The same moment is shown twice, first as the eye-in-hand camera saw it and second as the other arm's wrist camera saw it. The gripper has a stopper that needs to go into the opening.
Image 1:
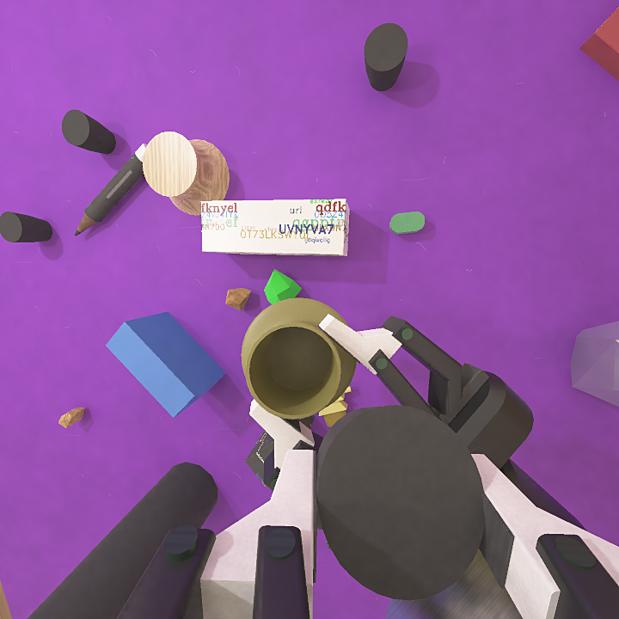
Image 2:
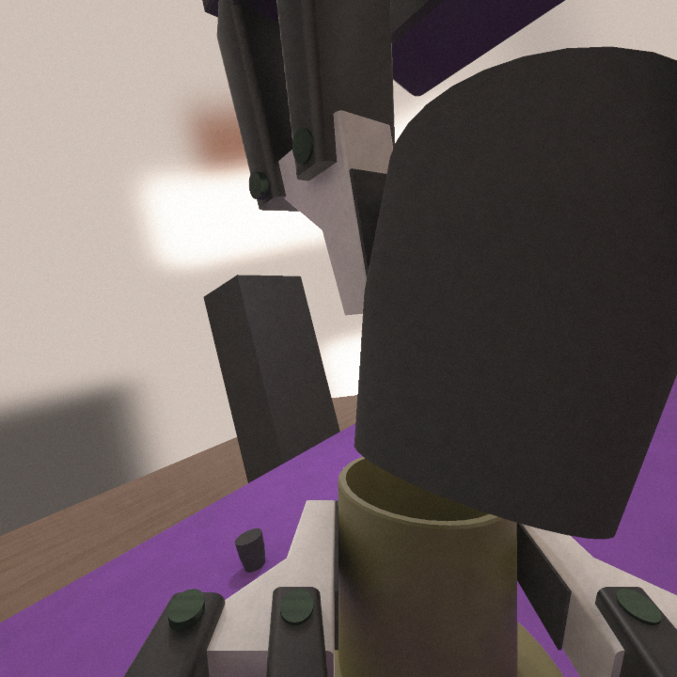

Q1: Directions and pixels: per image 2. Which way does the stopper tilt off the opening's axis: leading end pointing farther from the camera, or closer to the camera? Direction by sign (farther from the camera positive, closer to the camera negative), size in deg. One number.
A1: -10.9
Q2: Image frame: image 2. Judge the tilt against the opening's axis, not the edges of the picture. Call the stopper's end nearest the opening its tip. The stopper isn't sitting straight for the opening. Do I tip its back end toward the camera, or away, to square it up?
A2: Toward
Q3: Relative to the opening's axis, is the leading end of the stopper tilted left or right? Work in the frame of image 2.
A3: left
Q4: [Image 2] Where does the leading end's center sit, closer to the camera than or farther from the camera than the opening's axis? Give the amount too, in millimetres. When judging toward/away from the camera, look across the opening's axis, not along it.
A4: 32 mm closer
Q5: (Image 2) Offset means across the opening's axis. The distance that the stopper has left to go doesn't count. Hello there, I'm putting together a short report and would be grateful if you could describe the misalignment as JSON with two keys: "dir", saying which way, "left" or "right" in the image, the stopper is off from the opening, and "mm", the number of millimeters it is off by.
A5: {"dir": "right", "mm": 6}
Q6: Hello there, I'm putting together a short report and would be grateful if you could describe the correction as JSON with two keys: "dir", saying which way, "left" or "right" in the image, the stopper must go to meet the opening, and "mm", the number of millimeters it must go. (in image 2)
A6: {"dir": "left", "mm": 6}
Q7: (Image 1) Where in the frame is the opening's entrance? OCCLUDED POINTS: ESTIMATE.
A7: x=293, y=370
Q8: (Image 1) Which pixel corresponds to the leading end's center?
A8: x=361, y=457
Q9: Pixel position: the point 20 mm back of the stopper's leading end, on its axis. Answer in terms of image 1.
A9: x=379, y=474
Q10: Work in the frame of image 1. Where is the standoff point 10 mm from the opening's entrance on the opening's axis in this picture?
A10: x=291, y=376
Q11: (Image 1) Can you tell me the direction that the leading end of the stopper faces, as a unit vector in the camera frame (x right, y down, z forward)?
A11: [-0.06, 0.28, 0.96]
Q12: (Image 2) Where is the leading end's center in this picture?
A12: x=465, y=475
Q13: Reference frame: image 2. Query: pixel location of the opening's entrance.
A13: x=421, y=478
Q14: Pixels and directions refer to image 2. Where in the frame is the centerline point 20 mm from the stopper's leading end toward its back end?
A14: x=498, y=303
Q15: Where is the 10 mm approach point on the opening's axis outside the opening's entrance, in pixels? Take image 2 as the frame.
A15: x=421, y=431
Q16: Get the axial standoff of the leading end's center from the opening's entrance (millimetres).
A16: 14
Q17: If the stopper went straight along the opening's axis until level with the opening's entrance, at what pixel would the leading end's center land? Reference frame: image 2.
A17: x=465, y=606
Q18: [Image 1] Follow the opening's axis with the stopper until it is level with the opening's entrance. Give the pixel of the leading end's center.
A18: x=354, y=438
